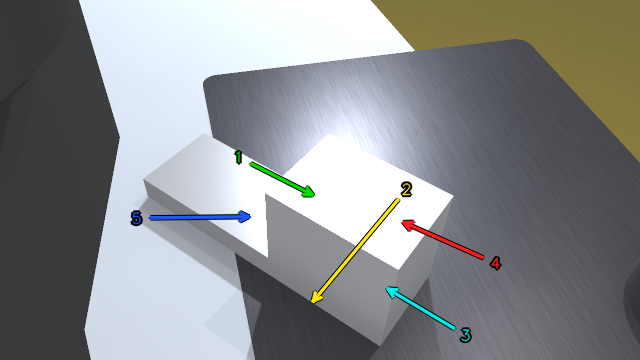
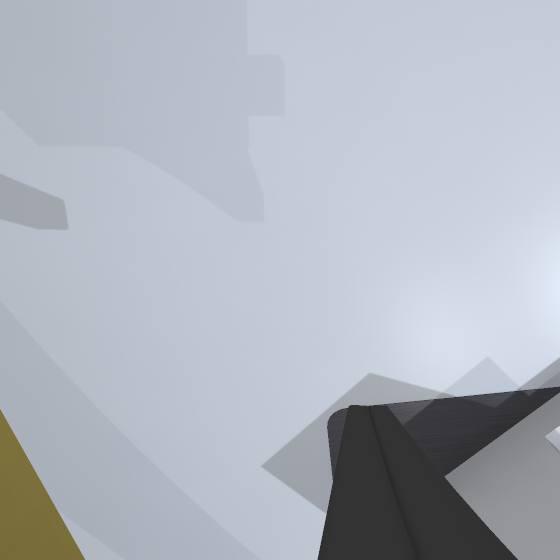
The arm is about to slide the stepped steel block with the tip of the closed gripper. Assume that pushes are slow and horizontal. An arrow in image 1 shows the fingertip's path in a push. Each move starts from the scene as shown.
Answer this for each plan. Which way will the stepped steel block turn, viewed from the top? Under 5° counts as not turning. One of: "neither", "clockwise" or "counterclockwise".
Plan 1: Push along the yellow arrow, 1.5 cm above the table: clockwise
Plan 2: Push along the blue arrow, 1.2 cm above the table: clockwise
